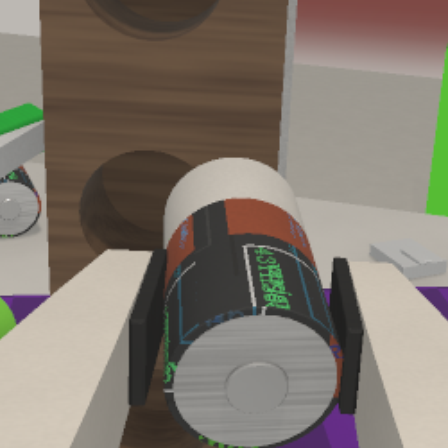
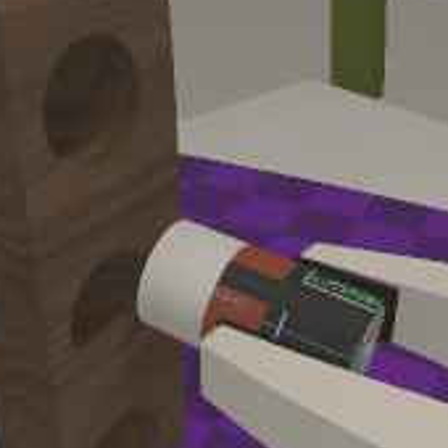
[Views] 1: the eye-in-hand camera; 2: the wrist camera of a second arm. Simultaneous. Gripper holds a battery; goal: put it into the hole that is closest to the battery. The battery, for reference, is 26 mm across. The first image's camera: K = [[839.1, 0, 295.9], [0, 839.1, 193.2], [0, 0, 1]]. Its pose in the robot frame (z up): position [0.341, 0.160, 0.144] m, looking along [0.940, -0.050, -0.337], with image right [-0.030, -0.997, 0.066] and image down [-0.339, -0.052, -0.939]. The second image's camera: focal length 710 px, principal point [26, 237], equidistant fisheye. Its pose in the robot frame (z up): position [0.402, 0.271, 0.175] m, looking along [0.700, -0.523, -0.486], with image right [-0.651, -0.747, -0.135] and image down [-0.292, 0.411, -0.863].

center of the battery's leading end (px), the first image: [231, 217]
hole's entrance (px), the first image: [148, 216]
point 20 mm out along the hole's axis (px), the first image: [133, 257]
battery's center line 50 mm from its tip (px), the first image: [256, 384]
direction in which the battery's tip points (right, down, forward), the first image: [-0.14, -0.45, 0.88]
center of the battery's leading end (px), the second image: [167, 271]
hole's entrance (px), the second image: [113, 306]
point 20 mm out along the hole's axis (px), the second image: [184, 339]
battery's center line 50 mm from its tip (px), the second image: [363, 357]
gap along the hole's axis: 2.0 mm
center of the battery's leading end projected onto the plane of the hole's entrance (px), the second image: [160, 269]
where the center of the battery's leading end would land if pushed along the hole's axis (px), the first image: [232, 213]
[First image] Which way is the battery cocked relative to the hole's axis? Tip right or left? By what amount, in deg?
left, 8°
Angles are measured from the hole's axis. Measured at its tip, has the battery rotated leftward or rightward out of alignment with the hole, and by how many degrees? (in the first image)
Leftward, 8°
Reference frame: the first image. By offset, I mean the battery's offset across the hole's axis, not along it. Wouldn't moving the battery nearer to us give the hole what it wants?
No
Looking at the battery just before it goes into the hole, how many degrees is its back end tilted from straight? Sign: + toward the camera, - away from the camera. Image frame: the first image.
-5°
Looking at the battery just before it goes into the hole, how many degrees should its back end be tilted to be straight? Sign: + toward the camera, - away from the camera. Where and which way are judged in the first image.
+5°
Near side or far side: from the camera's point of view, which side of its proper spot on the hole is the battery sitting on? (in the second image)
Far side
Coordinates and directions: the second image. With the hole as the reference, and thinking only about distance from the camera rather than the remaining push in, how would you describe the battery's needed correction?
Closer to the camera
